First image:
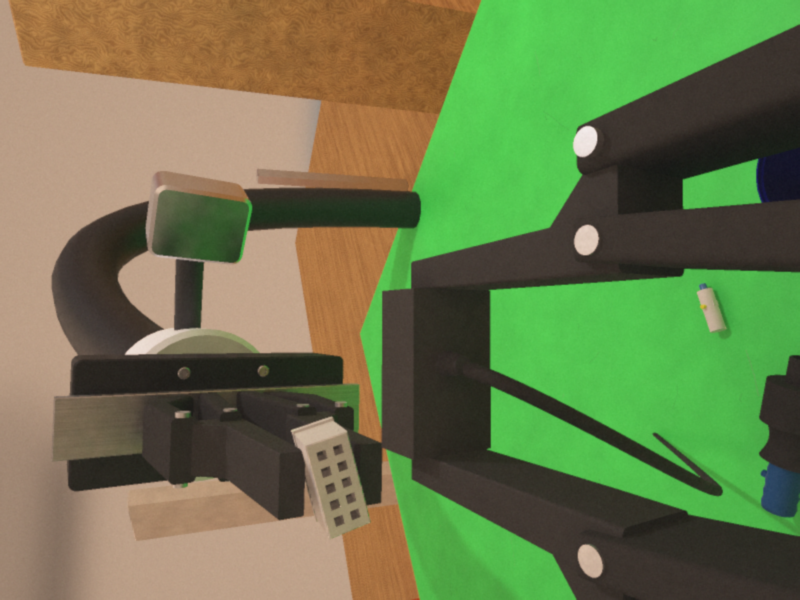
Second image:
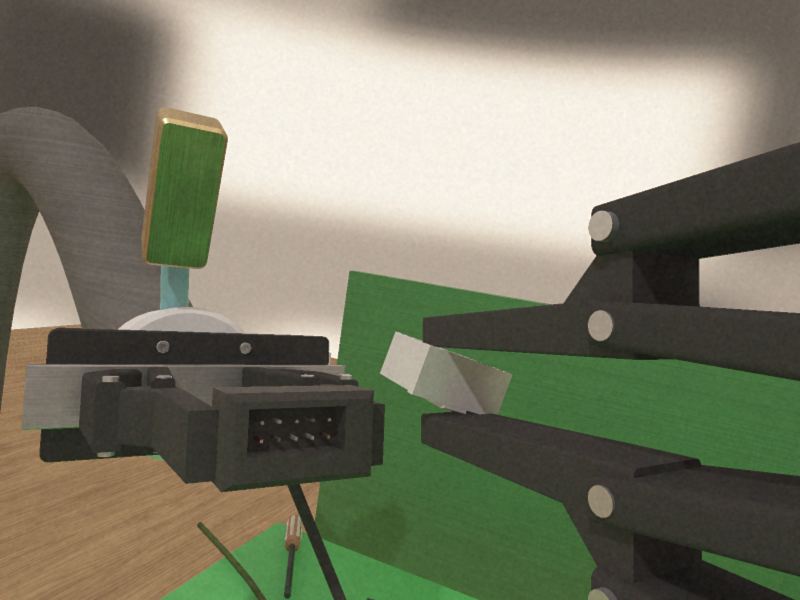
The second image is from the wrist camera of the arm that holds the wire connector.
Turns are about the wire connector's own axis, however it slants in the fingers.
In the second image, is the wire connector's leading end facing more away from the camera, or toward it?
away
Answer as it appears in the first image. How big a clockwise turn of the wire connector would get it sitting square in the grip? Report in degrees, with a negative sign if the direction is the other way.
16
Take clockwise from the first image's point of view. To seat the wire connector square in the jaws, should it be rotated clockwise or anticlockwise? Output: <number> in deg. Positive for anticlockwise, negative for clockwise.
-16
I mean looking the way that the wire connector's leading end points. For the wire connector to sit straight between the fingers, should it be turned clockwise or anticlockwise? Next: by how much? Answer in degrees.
16° anticlockwise
